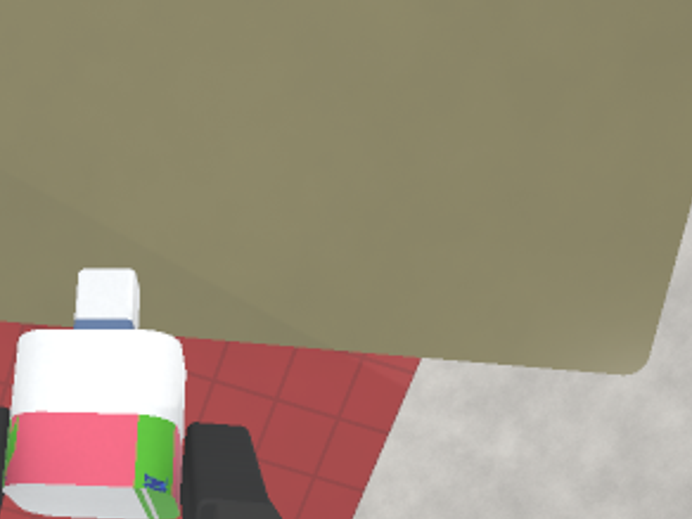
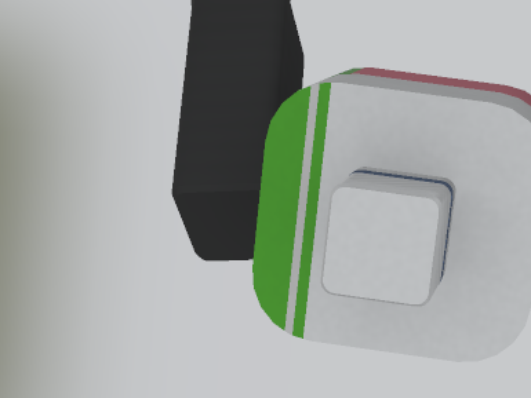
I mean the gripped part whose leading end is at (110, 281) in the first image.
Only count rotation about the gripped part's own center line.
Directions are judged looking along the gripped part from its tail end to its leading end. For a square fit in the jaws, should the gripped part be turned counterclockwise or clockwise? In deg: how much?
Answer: 9.9° clockwise
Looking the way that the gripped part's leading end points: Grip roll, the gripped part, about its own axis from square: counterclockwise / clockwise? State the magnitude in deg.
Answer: 9.9° counterclockwise
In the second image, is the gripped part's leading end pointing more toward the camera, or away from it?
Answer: toward
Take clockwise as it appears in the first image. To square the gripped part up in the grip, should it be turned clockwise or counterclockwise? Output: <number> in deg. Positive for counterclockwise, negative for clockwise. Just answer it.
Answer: -9.9
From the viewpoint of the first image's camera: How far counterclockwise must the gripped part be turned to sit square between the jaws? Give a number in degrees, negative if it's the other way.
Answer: -9.9
